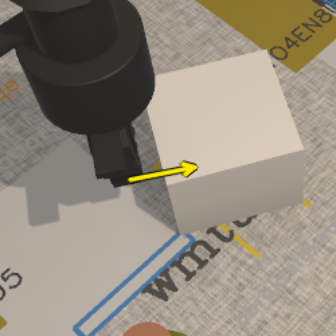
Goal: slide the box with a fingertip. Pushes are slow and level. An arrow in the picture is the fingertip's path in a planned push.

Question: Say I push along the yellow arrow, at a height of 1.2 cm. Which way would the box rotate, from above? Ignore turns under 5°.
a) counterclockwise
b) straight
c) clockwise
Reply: b
